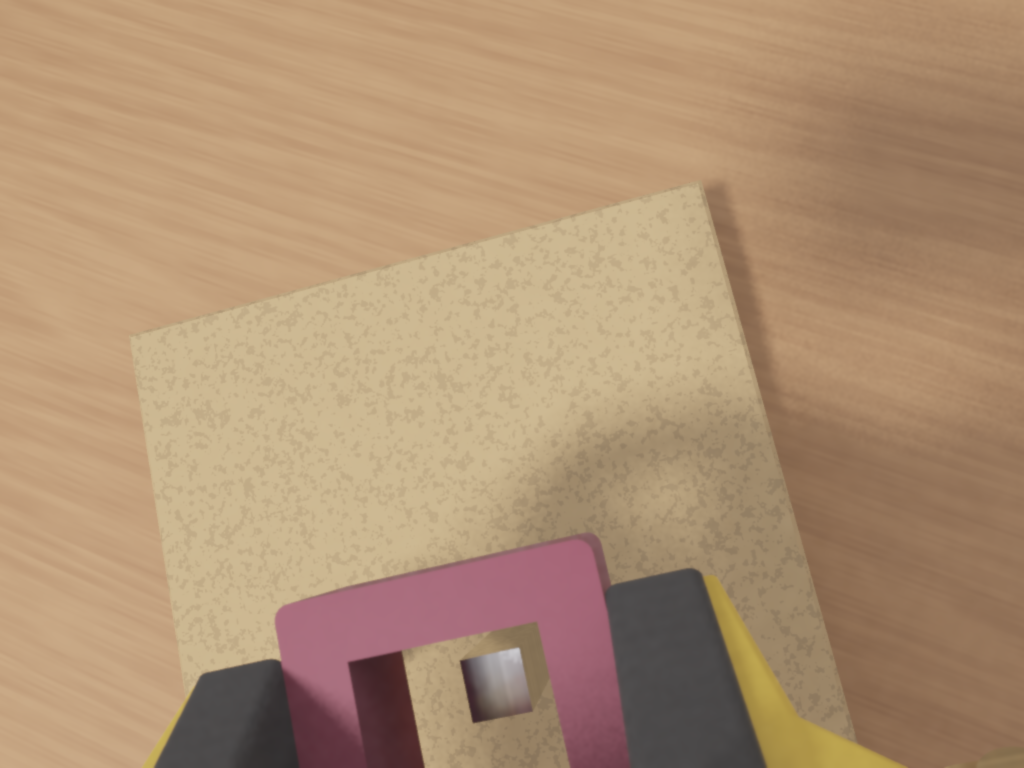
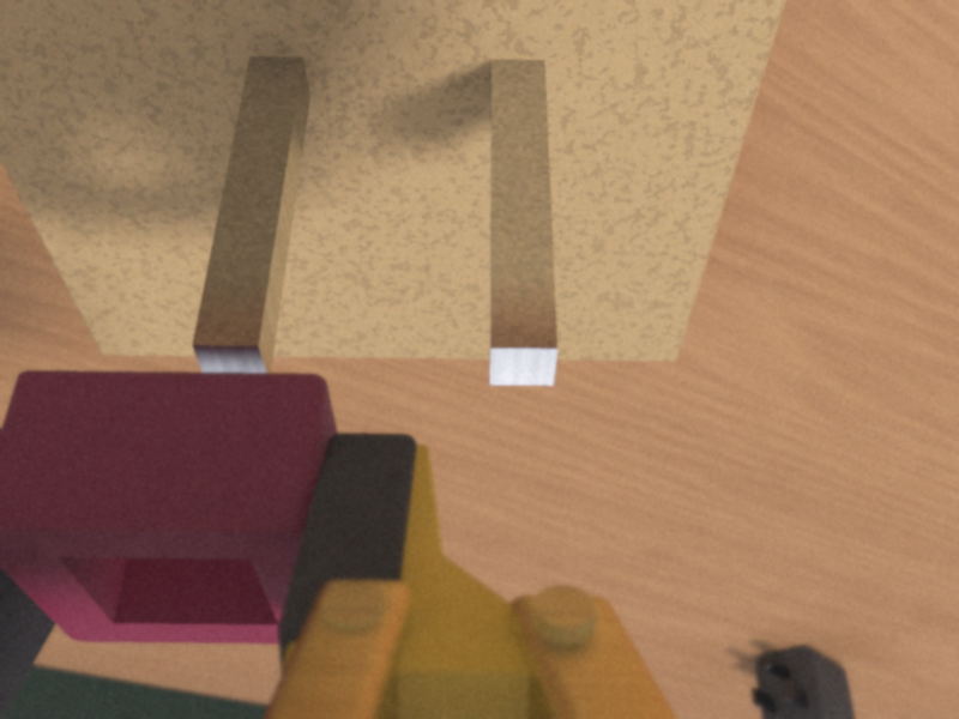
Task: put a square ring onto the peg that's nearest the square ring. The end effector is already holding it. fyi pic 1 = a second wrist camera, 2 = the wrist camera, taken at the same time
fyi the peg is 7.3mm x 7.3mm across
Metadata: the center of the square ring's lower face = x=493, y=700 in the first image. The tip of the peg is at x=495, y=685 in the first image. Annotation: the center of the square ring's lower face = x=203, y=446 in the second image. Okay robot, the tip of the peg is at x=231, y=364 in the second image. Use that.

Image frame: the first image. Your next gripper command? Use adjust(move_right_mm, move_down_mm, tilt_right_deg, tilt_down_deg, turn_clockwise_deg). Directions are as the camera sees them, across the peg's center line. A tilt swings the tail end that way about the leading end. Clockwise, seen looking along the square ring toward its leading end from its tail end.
adjust(-1.5, 0.7, 0, 0, 0)
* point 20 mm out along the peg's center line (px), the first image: x=460, y=731
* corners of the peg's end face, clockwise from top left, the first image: x=459, y=660, x=518, y=647, x=532, y=711, x=472, y=723
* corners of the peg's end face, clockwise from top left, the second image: x=191, y=345, x=258, y=345, x=269, y=381, x=206, y=381
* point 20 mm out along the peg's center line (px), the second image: x=203, y=528
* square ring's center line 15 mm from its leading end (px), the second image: x=179, y=579
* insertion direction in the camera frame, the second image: [0.01, -0.83, 0.56]
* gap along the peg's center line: 10.3 mm
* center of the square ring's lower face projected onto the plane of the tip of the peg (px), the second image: x=217, y=365
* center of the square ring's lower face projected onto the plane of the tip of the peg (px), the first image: x=508, y=679
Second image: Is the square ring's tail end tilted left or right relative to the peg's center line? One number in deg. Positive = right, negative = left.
0
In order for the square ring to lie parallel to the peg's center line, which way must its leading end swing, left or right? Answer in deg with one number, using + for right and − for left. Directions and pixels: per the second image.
0
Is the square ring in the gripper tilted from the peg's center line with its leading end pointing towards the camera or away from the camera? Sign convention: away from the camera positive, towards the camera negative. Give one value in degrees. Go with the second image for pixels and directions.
0
